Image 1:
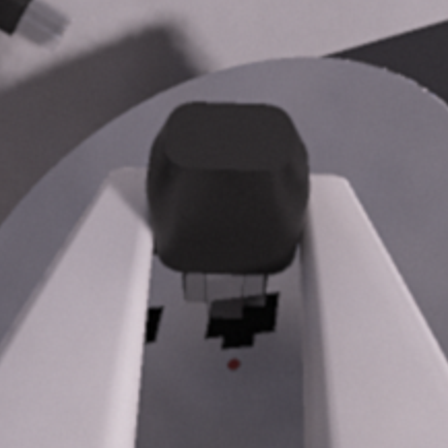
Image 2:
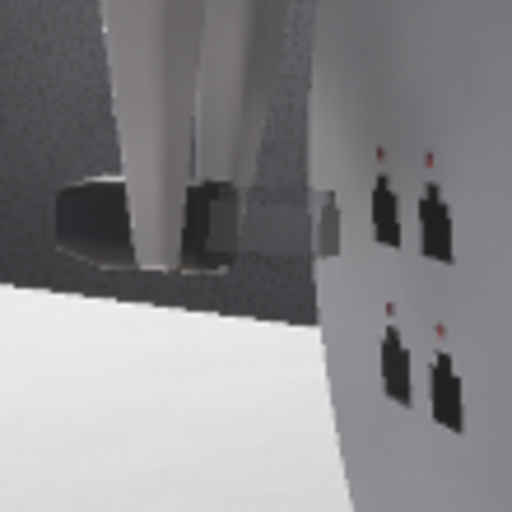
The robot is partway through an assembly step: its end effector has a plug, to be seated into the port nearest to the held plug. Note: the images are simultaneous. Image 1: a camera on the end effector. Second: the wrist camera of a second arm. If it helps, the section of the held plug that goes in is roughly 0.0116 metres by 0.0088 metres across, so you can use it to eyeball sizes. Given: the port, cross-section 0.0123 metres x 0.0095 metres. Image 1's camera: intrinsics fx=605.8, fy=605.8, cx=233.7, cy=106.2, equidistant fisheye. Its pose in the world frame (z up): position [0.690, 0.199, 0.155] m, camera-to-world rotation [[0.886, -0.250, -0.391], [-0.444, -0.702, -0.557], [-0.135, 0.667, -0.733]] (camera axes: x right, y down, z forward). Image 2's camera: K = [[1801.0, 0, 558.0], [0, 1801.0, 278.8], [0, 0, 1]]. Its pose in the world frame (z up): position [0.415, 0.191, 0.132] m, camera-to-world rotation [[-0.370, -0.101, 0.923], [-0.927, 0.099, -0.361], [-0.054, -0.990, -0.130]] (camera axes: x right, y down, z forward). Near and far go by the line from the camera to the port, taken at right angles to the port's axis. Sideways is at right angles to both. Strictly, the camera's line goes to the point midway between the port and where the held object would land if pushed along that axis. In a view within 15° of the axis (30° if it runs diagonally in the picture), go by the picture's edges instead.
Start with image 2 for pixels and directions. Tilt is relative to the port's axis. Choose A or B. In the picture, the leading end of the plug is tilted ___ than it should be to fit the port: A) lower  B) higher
A
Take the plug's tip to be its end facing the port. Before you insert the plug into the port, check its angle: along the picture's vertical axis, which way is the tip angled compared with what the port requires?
Down
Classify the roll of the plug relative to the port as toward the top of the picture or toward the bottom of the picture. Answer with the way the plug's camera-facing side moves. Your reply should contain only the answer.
Up
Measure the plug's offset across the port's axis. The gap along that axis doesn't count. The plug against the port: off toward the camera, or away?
away
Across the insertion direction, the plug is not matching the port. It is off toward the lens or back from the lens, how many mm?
Back from the lens, 1 mm.
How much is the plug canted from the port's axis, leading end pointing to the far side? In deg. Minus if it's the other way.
-28
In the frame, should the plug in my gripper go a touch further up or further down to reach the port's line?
up
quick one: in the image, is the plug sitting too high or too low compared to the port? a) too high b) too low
b
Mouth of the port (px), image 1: (241, 315)
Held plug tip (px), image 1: (224, 284)
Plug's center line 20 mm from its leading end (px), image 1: (227, 214)
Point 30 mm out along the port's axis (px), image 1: (137, 200)
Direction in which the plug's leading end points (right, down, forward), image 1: [-0.03, 0.67, 0.74]
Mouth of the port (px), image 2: (385, 218)
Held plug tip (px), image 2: (329, 232)
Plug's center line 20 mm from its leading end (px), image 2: (184, 224)
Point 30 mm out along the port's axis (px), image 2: (160, 238)
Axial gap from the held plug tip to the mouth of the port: 8 mm
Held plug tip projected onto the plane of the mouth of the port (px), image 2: (384, 227)
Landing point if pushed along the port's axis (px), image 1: (246, 308)
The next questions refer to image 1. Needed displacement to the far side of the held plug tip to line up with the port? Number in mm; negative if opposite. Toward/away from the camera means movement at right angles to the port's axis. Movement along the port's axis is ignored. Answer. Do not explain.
0
